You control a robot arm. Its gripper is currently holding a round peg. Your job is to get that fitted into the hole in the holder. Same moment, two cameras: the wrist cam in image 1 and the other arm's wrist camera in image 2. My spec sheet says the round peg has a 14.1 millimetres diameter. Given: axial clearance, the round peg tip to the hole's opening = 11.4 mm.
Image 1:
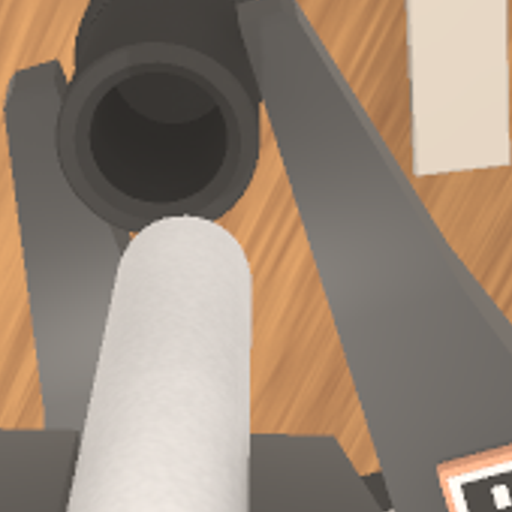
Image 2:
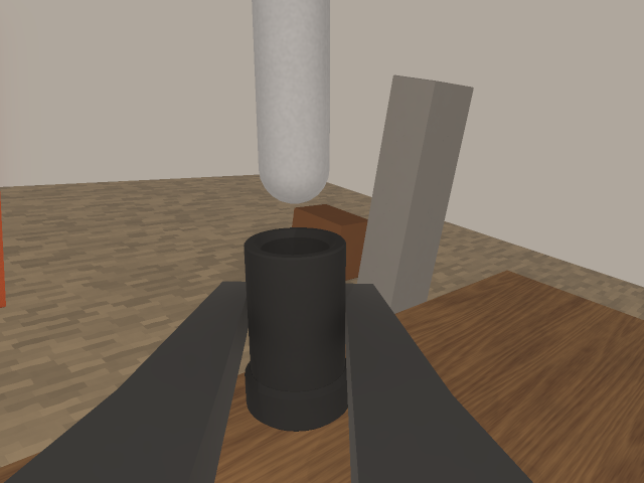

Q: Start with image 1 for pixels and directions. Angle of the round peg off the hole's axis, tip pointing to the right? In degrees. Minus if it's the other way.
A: 0.0
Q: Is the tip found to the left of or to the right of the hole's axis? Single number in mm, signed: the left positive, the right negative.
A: -5.0
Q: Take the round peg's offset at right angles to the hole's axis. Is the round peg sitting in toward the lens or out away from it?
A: out
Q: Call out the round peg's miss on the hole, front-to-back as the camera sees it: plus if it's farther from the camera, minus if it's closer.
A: +8.5 mm
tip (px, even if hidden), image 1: (187, 257)
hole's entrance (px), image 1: (157, 143)
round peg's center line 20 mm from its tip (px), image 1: (178, 336)
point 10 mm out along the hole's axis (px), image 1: (152, 173)
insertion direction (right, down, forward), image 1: [-0.01, -0.41, 0.91]
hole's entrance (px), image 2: (295, 241)
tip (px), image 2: (294, 202)
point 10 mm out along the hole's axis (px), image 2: (294, 198)
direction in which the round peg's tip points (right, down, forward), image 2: [0.00, 0.95, 0.30]
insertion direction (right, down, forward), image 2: [0.00, 0.95, 0.31]
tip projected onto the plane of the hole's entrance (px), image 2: (296, 255)
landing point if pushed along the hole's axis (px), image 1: (191, 218)
